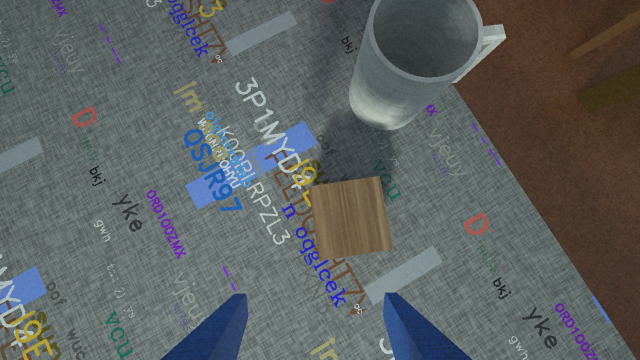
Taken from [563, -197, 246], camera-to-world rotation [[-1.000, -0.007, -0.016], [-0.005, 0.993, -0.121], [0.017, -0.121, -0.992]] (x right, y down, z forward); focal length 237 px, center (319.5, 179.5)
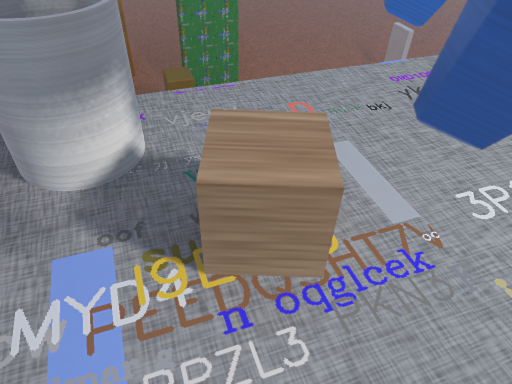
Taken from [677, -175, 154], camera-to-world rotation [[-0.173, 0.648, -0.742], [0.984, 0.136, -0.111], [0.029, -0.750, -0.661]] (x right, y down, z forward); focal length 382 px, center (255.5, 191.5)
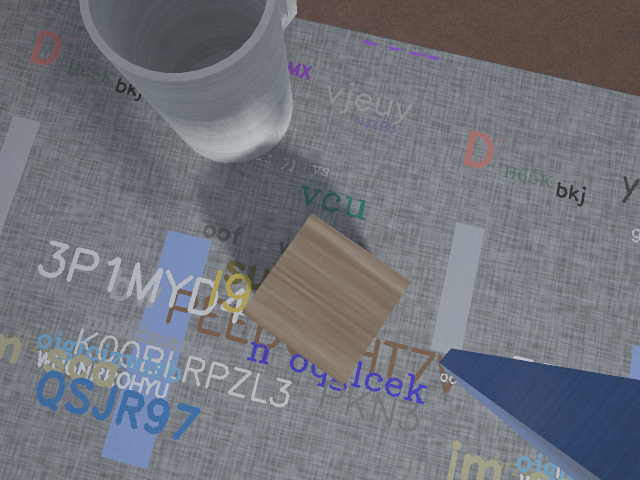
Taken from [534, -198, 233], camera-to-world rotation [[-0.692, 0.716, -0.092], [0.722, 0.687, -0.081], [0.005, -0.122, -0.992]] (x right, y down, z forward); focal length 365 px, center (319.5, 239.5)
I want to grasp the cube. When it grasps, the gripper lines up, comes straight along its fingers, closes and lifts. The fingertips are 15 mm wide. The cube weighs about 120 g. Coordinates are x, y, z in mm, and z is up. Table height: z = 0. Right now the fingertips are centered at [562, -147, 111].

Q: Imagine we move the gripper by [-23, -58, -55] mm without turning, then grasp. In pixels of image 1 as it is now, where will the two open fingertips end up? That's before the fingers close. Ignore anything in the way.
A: [299, 199] and [391, 199]

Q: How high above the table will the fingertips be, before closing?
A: 56 mm

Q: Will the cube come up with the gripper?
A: Yes
